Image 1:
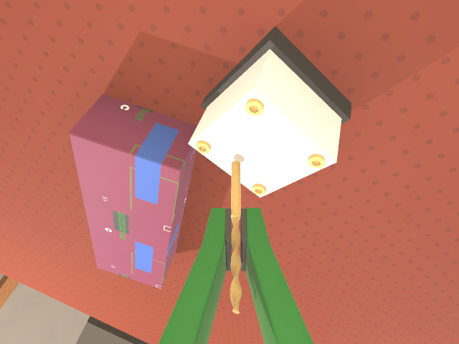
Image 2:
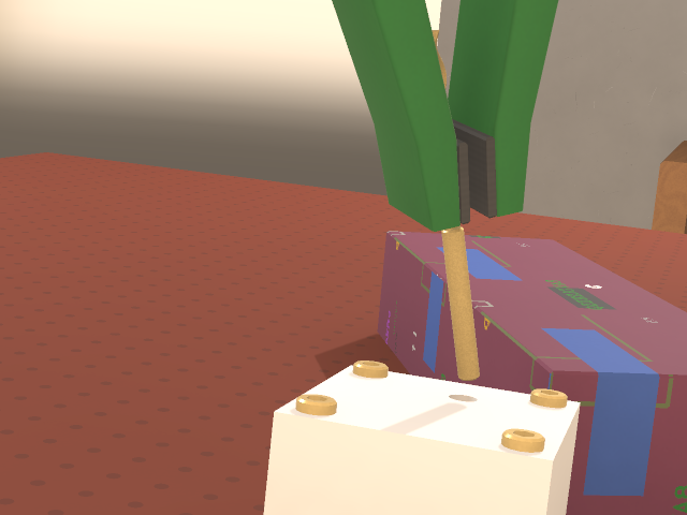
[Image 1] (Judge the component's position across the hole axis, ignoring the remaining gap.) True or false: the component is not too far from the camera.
True

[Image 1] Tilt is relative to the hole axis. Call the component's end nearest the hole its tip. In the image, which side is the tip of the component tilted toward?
Left

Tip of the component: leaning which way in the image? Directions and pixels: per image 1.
Left

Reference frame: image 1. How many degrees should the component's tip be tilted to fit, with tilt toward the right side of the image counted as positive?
14.7°

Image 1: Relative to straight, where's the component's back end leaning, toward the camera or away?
It's leaning toward the camera.

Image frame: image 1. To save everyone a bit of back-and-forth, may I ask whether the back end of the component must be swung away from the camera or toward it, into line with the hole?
Away
